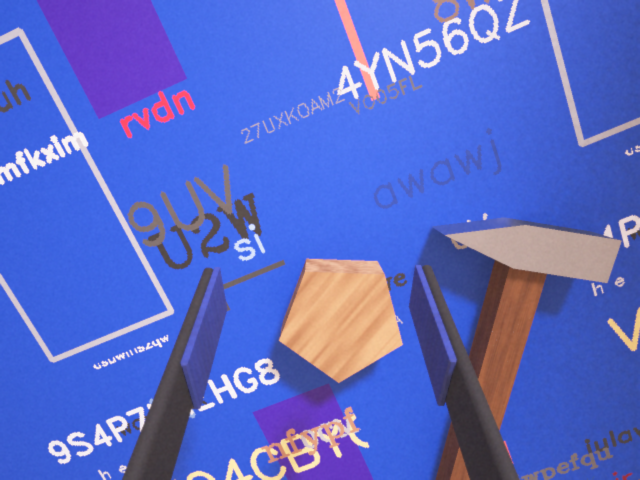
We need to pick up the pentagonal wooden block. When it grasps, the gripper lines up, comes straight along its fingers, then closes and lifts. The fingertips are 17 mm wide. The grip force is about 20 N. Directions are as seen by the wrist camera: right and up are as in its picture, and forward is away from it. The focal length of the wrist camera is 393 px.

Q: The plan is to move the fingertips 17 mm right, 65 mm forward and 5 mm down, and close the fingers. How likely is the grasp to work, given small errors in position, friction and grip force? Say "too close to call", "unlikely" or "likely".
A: too close to call

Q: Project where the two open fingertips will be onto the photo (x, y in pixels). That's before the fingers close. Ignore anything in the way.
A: (291, 281) and (415, 279)

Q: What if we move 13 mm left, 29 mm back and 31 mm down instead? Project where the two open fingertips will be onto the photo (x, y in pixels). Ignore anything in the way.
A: (143, 426) and (387, 423)

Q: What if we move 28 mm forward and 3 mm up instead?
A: (241, 271) and (394, 269)

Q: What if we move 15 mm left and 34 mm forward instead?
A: (208, 277) and (355, 276)

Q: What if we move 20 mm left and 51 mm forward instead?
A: (207, 274) and (341, 272)
